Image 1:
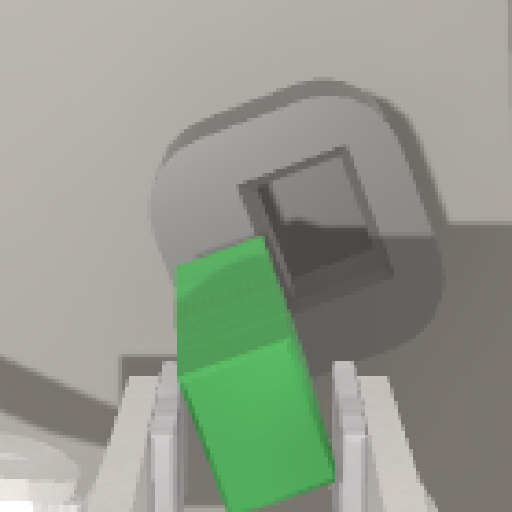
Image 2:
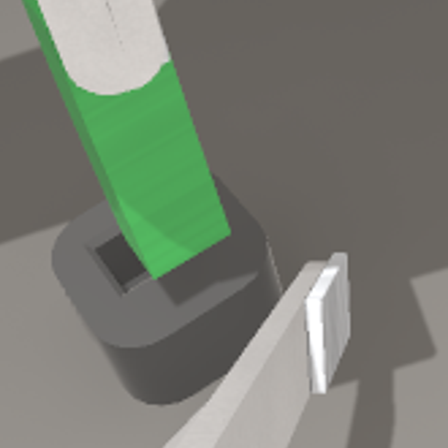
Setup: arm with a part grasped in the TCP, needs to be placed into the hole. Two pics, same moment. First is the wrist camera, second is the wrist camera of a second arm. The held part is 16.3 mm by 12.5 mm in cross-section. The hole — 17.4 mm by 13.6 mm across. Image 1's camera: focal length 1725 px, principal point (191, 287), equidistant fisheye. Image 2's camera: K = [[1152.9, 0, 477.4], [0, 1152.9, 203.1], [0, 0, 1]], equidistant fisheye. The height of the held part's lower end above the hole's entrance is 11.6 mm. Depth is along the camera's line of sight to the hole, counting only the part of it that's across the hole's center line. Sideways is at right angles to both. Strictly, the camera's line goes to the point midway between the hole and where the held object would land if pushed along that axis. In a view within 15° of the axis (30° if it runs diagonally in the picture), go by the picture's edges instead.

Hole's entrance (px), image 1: (316, 231)
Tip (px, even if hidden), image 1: (238, 305)
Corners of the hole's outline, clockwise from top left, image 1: (250, 191), (340, 157), (382, 270), (293, 303)
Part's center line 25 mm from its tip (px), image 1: (246, 349)
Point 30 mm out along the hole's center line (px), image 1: (325, 278)
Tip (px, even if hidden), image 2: (178, 238)
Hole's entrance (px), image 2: (144, 242)
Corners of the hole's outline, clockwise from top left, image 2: (92, 244), (165, 199), (198, 241), (123, 288)
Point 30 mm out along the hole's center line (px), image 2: (102, 139)
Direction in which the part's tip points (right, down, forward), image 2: [0.07, 0.66, 0.75]
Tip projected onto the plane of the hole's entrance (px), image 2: (192, 275)
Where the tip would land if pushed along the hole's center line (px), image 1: (239, 285)

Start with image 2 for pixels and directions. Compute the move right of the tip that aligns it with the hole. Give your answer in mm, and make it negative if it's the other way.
-6.2

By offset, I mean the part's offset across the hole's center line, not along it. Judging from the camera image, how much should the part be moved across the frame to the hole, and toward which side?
6.2 mm toward the left

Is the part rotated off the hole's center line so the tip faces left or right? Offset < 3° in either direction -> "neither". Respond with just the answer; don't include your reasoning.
neither

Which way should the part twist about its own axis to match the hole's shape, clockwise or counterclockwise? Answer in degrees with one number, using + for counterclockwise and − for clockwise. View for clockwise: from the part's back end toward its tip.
2

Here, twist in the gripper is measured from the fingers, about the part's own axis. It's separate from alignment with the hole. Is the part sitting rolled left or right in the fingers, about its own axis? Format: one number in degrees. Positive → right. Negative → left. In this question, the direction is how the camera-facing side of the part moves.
19

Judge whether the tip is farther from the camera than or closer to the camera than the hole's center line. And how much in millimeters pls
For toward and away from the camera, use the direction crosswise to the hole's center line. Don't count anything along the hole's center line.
12.1 mm closer

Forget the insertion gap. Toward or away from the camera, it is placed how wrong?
Too much toward the camera

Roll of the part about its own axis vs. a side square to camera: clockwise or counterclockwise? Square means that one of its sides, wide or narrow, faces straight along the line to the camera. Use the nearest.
Counterclockwise

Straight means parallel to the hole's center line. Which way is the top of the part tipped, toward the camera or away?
away
